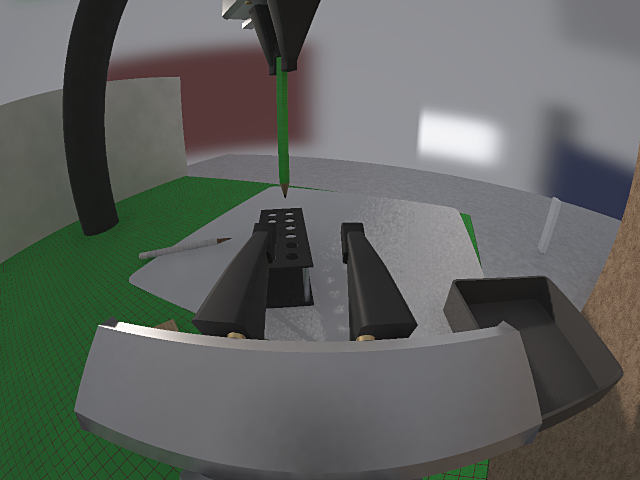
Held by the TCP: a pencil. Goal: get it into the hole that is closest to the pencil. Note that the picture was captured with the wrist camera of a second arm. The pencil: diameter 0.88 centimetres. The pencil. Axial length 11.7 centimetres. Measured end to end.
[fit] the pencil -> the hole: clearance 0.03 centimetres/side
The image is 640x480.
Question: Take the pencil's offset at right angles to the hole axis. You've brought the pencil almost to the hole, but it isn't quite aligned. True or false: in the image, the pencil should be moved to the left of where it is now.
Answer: False
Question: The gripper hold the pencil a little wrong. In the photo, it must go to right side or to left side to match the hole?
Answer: Right side
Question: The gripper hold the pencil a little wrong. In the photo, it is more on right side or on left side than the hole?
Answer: Left side
